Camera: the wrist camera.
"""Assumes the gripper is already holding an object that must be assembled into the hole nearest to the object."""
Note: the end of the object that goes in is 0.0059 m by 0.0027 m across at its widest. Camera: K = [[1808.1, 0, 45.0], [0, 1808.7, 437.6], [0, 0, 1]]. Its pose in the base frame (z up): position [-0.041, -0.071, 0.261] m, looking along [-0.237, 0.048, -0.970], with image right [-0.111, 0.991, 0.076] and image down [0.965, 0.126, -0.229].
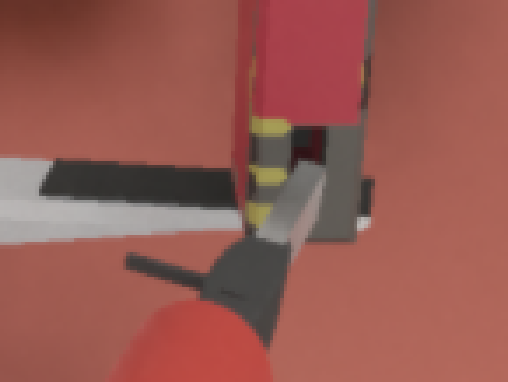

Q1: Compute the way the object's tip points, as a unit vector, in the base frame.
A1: [-0.76, 0.33, -0.55]
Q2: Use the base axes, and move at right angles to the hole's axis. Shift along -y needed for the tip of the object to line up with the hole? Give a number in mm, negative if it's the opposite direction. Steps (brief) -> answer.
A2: Move right ≈ 0.7 mm, along [-0.33, 0.89, 0.31]
Move to the far side ≈ -1.0 mm, along [0.65, 0.45, -0.61]
y: 0.7 × 0.89 + -1.0 × 0.45 = 0.2 mm
So: -0.2
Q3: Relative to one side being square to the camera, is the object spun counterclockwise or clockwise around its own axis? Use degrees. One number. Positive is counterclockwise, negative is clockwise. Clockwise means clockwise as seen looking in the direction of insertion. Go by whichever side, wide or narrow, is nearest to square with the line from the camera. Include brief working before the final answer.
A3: Across its tip, its midline runs from (295, 185) to (322, 192)
Square to the camera, that would run from (297, 181) to (321, 195)
So it's rolled about 16° counterclockwise
So: +16
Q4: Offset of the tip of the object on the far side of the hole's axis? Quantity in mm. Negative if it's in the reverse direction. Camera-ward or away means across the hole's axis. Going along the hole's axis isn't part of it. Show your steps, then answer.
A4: Tip at (309, 188), hole at (307, 159)
Gap along the axis ≈ 5.1 mm
Pushed straight in, it lands at (303, 169)
Its miss has a component of 9.0 px to the far side
Scale that way ≈ 9.4 px/mm
Offset = 9.0 / 9.4 = 1.0 mm
So: +1.0
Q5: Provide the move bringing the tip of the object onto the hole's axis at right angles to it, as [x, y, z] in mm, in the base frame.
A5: [-0.8, 0.2, 0.8]
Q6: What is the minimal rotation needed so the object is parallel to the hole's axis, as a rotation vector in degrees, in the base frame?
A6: [-14, -10, 13]
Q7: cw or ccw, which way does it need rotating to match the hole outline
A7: ccw
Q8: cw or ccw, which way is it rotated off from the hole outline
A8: cw
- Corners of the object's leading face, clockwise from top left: (301, 158), (328, 166), (317, 218), (290, 210)
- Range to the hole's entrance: 18.3 cm
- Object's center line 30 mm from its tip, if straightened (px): (347, 324)
